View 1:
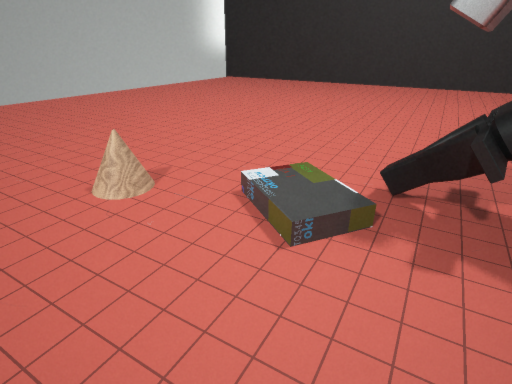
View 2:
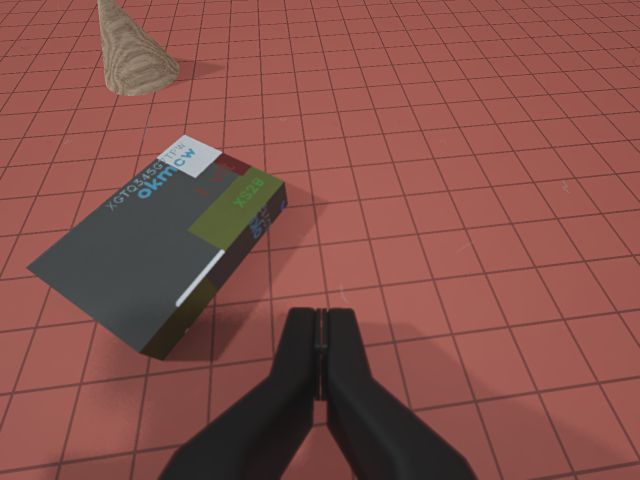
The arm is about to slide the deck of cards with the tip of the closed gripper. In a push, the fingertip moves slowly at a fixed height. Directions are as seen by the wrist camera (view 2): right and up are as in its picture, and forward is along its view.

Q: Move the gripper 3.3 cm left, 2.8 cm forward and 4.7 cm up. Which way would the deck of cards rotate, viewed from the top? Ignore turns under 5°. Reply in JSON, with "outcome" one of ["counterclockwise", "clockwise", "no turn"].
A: {"outcome": "counterclockwise"}
